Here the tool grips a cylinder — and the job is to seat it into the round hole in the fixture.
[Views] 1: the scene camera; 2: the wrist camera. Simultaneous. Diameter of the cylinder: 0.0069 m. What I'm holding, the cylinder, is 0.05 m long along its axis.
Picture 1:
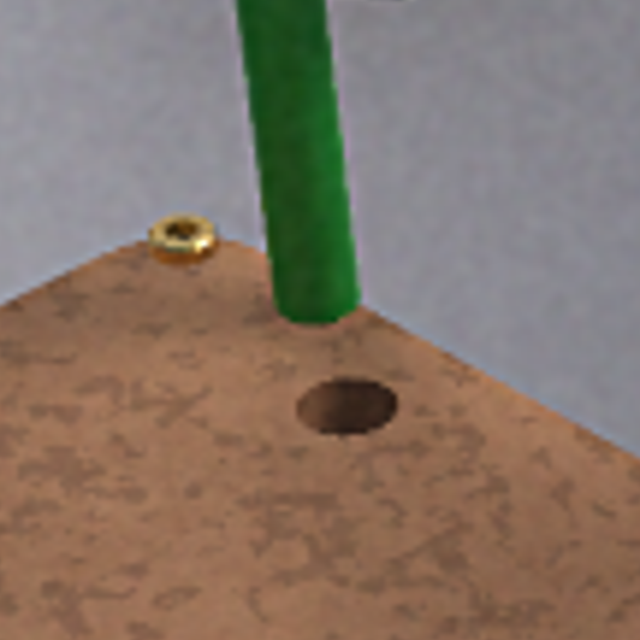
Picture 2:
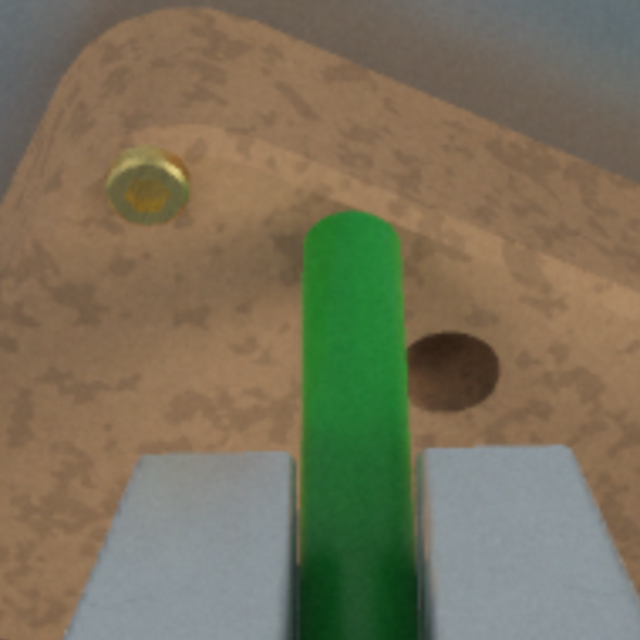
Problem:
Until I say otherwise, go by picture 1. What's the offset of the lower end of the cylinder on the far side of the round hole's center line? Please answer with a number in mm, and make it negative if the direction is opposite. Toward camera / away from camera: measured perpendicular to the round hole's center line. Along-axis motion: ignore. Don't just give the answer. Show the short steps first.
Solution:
Picture 1: tip at [318, 305], round hole at [346, 406]
Picture 2: tip at [351, 244], round hole at [447, 373]
Let g be the gap along the axis, d the offset away from picture 1's camera, and s the offset to the right in picture 1
s ≈ -1.7 mm
In picture 1 it looks 8.2 mm out along the axis: 0.83 g + 0.56 d = 8.2
In picture 2 it looks -9.8 mm out along the axis: 0.64 g - 0.73 d - 0.22 s = -9.8
Solving: g = 0.3 mm, d = 14.2 mm
Answer: 14.2

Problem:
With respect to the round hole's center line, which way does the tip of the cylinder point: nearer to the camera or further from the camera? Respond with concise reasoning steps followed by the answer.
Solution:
If it were straight, the cylinder would be seen about 57° from end-on
It's seen about 55° from end-on
Its tail end leans 57 - 55 = 2° nearer to the camera, so its tip points further from the camera
Answer: further
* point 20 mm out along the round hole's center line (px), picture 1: [331, 186]
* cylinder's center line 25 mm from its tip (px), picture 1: [285, 40]
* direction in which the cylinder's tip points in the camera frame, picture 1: [0.05, 0.81, 0.58]
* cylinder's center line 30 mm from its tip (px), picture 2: [357, 562]
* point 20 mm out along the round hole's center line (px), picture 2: [469, 564]
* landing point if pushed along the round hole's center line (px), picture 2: [351, 241]
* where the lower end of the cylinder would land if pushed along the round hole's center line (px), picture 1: [318, 308]
